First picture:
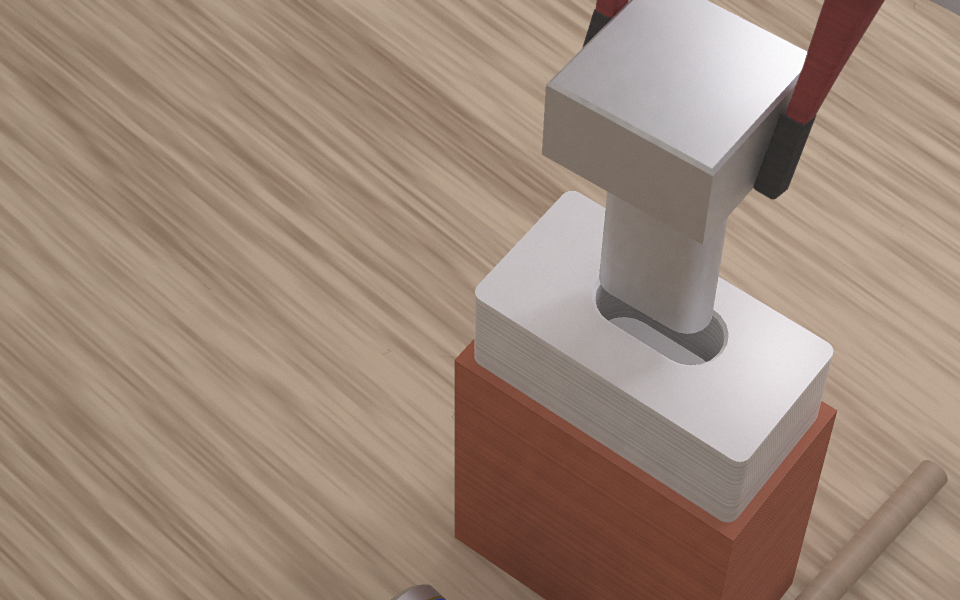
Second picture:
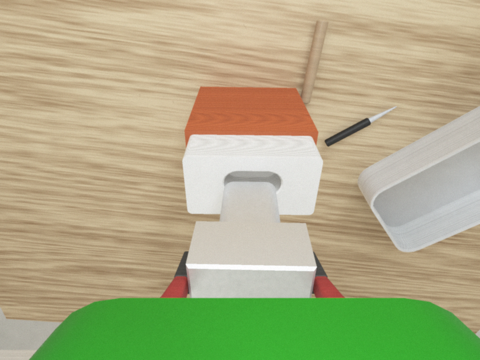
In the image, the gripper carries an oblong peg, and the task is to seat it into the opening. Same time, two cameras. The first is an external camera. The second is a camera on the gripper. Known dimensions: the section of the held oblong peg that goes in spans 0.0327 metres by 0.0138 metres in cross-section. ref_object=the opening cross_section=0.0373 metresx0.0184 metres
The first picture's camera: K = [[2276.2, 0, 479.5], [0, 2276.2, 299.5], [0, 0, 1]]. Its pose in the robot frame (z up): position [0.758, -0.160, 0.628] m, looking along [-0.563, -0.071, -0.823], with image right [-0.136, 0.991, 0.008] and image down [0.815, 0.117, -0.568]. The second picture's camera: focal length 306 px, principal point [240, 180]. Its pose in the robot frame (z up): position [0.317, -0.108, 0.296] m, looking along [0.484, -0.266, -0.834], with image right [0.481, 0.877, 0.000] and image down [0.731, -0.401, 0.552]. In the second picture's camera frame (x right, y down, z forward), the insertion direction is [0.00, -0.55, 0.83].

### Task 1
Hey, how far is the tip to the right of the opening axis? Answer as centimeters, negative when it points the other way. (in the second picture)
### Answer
-0.2
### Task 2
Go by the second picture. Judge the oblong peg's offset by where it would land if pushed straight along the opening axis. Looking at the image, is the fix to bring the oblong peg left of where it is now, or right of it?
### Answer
The fix is to bring it right.
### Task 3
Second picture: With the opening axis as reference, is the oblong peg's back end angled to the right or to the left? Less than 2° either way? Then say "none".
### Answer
none
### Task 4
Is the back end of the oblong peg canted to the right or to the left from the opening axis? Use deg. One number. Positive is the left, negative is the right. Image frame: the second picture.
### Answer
1
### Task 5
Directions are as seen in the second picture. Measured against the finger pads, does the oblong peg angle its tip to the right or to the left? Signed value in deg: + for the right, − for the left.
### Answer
2
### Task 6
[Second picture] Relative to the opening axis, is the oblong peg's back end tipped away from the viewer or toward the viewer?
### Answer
toward
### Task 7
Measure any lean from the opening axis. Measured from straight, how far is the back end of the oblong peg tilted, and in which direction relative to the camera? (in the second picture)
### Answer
3°, toward the camera
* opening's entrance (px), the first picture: [659, 315]
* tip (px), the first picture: [655, 294]
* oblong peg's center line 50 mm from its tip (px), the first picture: [671, 168]
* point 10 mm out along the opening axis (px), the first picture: [662, 293]
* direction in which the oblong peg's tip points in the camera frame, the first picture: [-0.02, 0.61, 0.79]
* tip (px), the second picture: [249, 191]
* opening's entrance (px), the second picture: [252, 184]
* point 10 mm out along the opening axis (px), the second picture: [253, 193]
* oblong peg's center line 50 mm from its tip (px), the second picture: [249, 247]
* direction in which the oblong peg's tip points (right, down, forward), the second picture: [0.03, -0.51, 0.86]
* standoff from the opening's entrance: 0.8 cm
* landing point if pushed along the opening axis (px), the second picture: [249, 184]
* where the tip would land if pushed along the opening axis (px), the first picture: [653, 311]
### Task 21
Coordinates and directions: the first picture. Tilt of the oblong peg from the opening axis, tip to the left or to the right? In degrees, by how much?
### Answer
0°
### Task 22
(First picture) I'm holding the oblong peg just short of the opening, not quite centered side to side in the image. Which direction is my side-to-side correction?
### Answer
Rightward.
